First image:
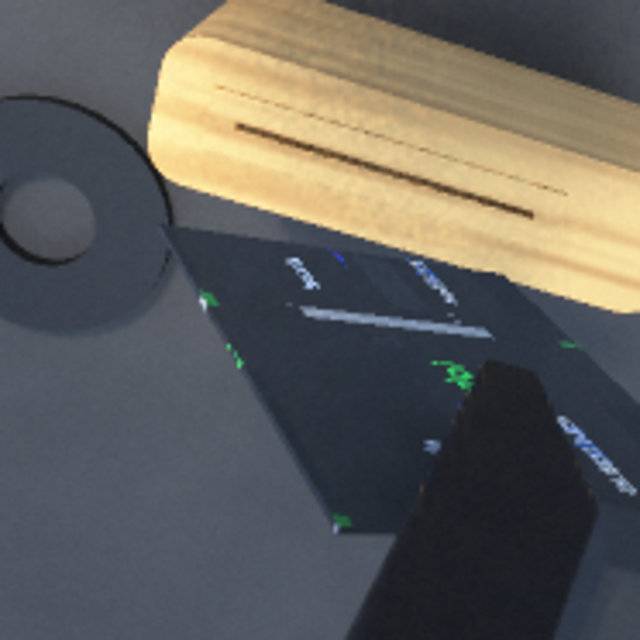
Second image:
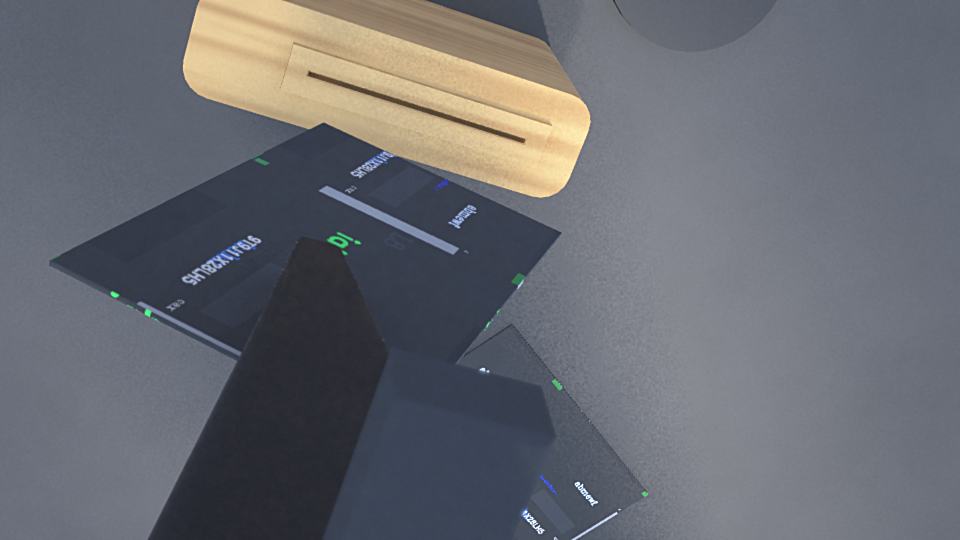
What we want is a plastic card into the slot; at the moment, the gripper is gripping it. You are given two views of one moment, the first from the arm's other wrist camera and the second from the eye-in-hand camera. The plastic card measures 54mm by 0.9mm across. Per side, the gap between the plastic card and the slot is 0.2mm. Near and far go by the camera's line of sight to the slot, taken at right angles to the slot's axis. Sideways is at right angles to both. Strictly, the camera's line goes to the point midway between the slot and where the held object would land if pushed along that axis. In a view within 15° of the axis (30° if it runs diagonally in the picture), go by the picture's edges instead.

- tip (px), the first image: [342, 252]
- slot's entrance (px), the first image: [388, 172]
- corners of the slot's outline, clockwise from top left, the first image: [243, 124], [528, 211], [526, 217], [241, 131]
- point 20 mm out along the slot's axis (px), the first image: [375, 205]
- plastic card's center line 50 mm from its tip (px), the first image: [460, 393]
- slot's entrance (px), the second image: [419, 108]
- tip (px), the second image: [440, 178]
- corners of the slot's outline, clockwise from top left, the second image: [313, 72], [521, 138], [520, 142], [311, 77]
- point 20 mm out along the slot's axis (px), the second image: [423, 134]
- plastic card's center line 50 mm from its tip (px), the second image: [333, 259]
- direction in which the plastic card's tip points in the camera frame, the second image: [0.31, -0.34, 0.89]
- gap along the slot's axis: 45.9 mm
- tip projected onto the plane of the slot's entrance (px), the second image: [427, 110]
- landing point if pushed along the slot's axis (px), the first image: [376, 169]

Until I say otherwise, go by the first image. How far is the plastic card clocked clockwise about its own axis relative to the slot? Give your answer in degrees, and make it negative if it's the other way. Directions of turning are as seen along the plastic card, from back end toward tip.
0

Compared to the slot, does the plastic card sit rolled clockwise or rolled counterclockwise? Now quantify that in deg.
0°

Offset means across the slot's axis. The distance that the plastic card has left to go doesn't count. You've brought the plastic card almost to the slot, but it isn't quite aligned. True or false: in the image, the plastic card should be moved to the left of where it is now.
False

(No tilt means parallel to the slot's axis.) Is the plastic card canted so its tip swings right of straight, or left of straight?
Left

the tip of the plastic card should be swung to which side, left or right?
right

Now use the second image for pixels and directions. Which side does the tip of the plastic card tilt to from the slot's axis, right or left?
right

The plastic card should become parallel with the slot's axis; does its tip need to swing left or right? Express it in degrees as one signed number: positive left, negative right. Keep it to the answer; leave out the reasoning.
+23

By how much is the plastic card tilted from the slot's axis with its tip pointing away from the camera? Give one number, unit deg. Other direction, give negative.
+8

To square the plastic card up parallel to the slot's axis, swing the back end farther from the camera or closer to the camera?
farther
